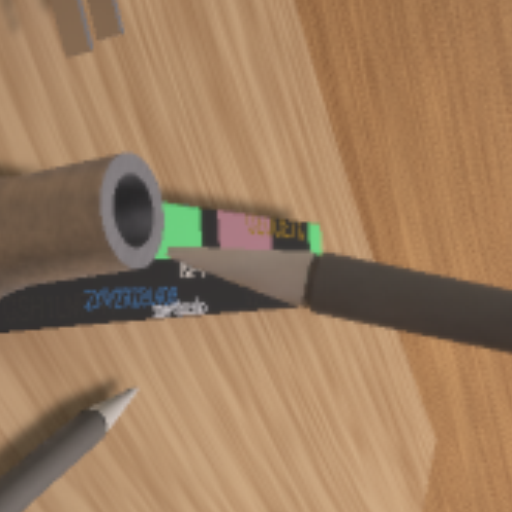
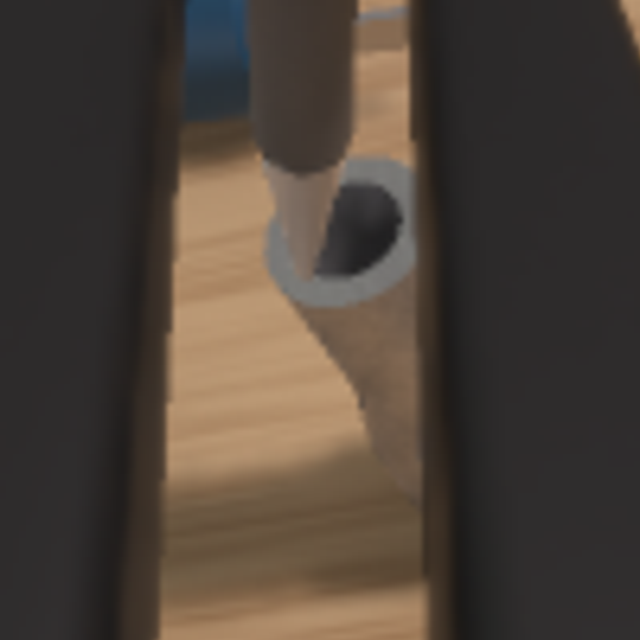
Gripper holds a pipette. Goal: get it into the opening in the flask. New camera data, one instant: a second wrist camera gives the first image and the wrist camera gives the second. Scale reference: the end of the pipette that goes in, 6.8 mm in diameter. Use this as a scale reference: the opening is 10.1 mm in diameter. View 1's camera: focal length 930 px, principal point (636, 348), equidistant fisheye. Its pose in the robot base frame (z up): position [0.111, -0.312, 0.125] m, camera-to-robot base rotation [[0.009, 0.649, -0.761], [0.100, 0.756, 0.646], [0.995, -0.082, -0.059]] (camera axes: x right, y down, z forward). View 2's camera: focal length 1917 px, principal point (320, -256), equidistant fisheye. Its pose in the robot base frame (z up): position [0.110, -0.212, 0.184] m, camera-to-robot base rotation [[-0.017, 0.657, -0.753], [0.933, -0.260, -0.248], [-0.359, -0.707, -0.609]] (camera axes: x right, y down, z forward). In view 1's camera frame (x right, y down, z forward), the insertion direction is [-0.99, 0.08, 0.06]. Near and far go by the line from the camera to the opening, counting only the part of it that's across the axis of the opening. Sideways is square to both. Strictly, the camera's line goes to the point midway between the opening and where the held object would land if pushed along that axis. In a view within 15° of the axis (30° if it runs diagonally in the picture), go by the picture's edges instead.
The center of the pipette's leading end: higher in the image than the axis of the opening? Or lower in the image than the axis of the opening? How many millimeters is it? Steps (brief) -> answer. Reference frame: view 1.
Tip at (168, 251), opening at (133, 210)
Gap along the axis ≈ 10.6 mm
Pushed straight in, it lands at (99, 262)
Its miss has a component of 45.2 px down in the image
Scale that way ≈ 7.71 px/mm
Offset = 45.2 / 7.71 = 5.9 mm
=> 5.9 mm lower
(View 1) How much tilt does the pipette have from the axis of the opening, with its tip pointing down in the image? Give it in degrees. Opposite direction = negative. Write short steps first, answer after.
Tip at (168, 251)
30 mm back along its center line: (406, 300)
If it were straight, that would be at (400, 221)
The difference has a component of 82.7 px down in the image
At about 8.73 px/mm, that's 82.7 / 8.73 = 9.5 mm
Its back end leans asin(9.5 / 30) = 18° that way, so its tip points up in the image
=> -18
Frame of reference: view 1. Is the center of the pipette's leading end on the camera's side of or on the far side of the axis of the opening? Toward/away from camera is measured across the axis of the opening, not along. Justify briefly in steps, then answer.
View 1: tip at (168, 251), opening at (133, 210)
View 2: tip at (304, 273), opening at (347, 229)
Let g be the gap along the axis, d the offset away from view 1's camera, and s the offset downward in view 1
s ≈ 5.9 mm
In view 1 it looks 3.6 mm out along the axis: 0.84 g + 0.55 d - 0.01 s = 3.6
In view 2 it looks -4.8 mm across the axis (right is positive): 0.84 d + 0.55 s = -4.8
Solving: g = 10.6 mm, d = -9.6 mm
=> camera's side
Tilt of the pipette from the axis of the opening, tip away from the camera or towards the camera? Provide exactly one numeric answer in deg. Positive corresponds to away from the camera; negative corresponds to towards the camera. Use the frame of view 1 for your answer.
-10
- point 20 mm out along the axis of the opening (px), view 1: (263, 189)
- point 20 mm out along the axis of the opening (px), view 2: (259, 97)
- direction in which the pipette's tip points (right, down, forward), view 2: [0.00, 0.75, 0.66]
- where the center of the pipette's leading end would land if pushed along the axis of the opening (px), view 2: (351, 338)
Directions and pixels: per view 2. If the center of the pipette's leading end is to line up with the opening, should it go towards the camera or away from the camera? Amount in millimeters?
10.1 mm away
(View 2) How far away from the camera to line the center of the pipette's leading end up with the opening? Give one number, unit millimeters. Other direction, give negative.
10.1
